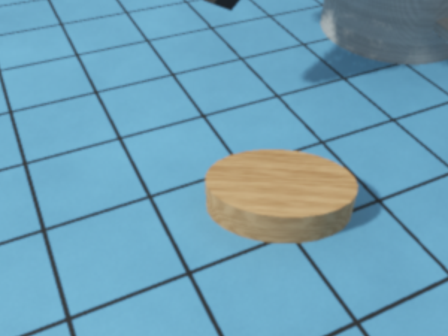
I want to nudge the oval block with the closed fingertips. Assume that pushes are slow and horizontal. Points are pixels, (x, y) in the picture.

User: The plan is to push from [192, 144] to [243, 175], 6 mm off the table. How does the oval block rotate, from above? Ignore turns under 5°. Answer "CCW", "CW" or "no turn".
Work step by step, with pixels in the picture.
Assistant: In the picture, it goes mostly right.
The center of mass is at [279, 194].
The push's line passes through the center of mass.
Pushing right, through the center of mass, slides it with almost no turn.
Answer: no turn
